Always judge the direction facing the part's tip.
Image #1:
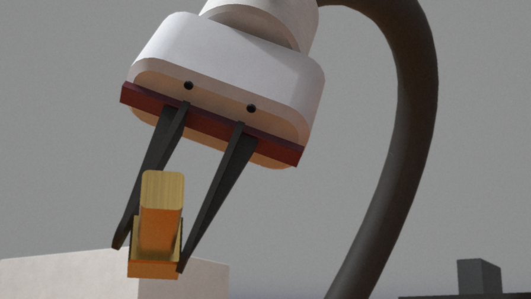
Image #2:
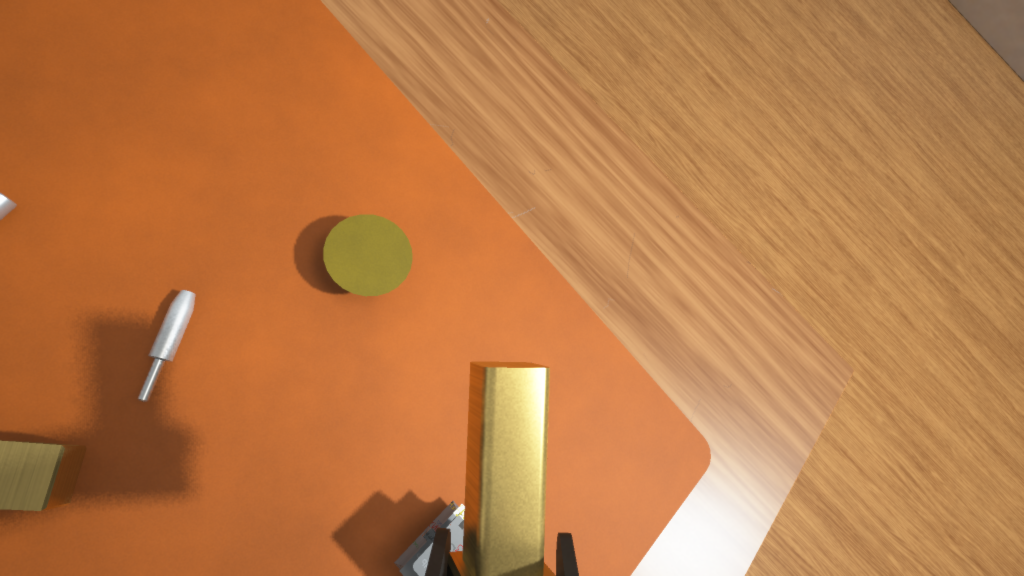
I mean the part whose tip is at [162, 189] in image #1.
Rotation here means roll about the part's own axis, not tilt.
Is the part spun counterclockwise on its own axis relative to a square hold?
yes
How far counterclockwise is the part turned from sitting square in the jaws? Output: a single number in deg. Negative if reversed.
18
